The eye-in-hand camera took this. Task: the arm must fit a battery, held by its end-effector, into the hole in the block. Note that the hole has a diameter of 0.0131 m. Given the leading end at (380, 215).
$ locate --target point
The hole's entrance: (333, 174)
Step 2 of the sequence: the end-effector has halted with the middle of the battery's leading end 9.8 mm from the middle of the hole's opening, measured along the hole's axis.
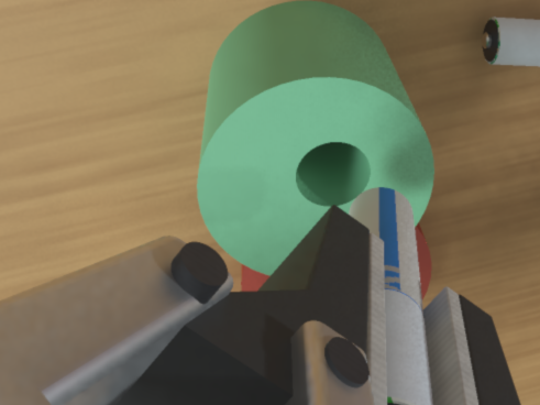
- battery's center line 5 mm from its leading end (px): (381, 231)
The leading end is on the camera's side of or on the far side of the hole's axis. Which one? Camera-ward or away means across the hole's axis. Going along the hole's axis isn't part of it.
far side
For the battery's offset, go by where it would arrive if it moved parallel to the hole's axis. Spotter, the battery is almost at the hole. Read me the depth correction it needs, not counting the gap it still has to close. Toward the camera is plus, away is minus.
+3 mm
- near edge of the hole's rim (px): (325, 143)
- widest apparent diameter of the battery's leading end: 62 px
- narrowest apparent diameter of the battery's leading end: 55 px
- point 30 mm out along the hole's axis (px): (359, 299)
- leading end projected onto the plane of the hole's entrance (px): (371, 181)
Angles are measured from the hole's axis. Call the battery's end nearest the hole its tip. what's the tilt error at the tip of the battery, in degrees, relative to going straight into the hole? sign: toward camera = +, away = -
-8°
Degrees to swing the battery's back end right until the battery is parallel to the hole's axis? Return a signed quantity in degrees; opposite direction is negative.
8
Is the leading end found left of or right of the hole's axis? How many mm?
right, 6 mm
